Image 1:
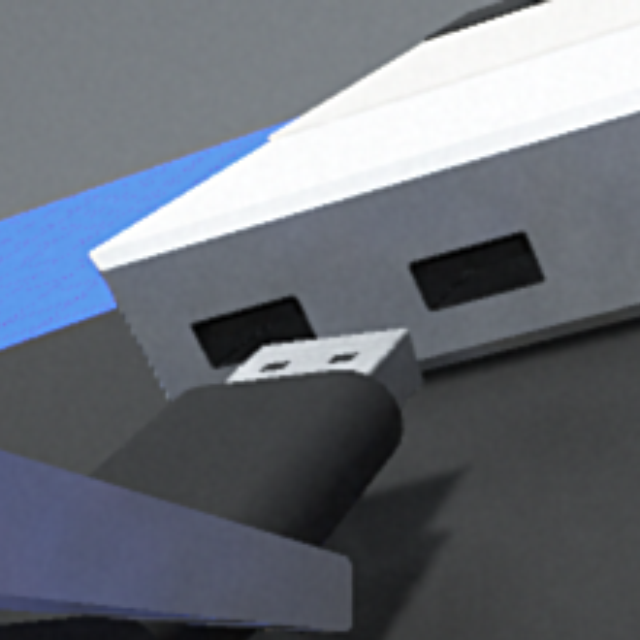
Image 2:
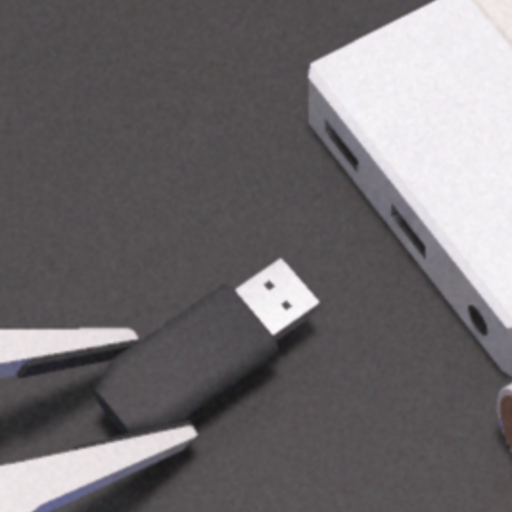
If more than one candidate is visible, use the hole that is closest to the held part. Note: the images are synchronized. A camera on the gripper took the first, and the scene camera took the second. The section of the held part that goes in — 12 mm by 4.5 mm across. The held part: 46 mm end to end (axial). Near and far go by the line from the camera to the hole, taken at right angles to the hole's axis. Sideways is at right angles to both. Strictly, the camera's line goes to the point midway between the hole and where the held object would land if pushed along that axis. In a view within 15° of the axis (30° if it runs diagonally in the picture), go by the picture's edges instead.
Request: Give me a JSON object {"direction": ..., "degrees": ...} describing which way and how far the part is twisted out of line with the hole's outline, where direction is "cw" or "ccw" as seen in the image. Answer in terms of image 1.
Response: {"direction": "cw", "degrees": 9}
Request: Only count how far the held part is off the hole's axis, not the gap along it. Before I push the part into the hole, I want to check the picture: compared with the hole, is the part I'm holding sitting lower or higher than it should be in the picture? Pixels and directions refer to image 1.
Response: higher
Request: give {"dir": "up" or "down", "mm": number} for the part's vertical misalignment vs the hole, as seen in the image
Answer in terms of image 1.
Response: {"dir": "up", "mm": 1.7}
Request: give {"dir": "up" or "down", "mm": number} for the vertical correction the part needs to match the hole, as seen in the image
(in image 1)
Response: {"dir": "down", "mm": 1.7}
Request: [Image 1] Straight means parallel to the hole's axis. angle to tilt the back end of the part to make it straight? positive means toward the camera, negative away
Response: -7°
